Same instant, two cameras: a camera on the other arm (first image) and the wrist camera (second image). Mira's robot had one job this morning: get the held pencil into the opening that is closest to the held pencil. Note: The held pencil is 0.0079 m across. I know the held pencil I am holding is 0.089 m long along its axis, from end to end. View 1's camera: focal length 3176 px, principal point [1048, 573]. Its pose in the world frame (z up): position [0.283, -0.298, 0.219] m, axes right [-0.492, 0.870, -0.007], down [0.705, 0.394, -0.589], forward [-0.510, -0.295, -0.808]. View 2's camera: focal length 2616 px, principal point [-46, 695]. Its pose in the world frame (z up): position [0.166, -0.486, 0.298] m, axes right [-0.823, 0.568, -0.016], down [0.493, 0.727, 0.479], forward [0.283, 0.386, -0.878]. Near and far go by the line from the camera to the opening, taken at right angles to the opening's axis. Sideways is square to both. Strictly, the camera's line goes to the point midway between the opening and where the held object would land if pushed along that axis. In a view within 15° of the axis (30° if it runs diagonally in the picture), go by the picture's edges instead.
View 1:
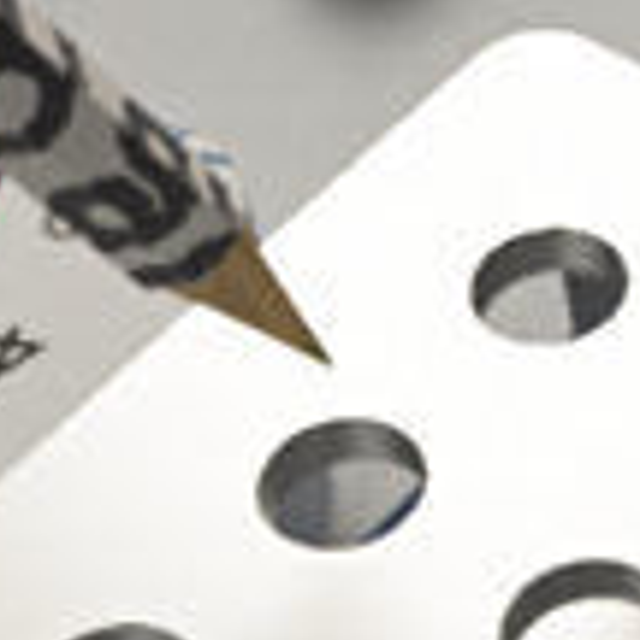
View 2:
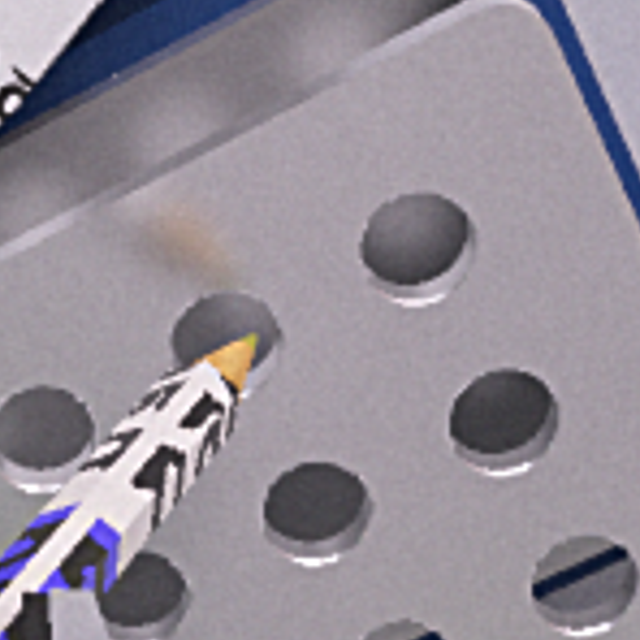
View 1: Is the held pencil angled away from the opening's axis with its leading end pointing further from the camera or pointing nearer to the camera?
Further
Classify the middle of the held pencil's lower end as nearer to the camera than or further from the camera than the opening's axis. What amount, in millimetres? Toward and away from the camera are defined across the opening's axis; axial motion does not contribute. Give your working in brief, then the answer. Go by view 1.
View 1: leading end at [332, 366], opening at [342, 481]
View 2: leading end at [253, 337], opening at [226, 345]
Let g be the gap along the axis, d the offset away from view 1's camera, and s the offset to the right in view 1
s ≈ 1.5 mm
In view 1 it looks 7.1 mm out along the axis: 0.64 g + 0.77 d = 7.1
In view 2 it looks -0.1 mm out along the axis: 0.37 g - 0.88 d + 0.31 s = -0.1
Solving: g = 6.9 mm, d = 3.5 mm
So: Further, 3.5 mm
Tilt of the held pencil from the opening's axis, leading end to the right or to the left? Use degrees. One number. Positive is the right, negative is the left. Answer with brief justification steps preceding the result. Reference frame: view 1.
Leading end at [332, 366]
30 mm back along its center line: [42, 112]
If it were straight, that would be at [228, 16]
The difference has a component of 206.6 px to the left
At about 18.88 px/mm, that's 206.6 / 18.88 = 10.9 mm
Its rear end leans asin(10.9 / 30) = 21° that way, so its leading end points to the right
So: 21
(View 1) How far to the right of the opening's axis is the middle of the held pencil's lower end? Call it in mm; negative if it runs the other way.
1.5
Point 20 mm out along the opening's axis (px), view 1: [278, 273]
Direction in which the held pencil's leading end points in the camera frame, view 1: [0.33, 0.41, 0.85]
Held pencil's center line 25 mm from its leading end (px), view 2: [168, 438]
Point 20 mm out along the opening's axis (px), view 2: [243, 426]
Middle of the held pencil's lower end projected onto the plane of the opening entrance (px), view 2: [247, 312]
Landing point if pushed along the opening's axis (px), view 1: [353, 434]
